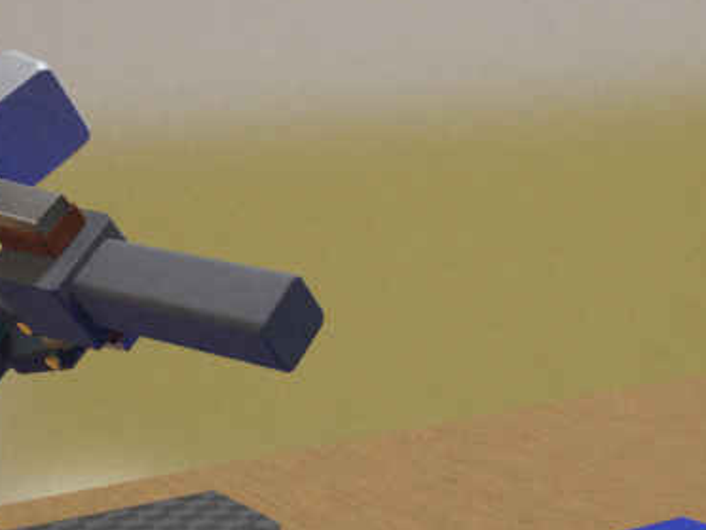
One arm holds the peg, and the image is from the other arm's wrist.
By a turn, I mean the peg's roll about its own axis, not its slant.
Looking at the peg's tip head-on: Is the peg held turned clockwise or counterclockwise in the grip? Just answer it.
counterclockwise
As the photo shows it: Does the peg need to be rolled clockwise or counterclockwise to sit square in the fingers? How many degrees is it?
clockwise, 3 degrees
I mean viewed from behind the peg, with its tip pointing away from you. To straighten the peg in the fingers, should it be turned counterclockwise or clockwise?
counterclockwise
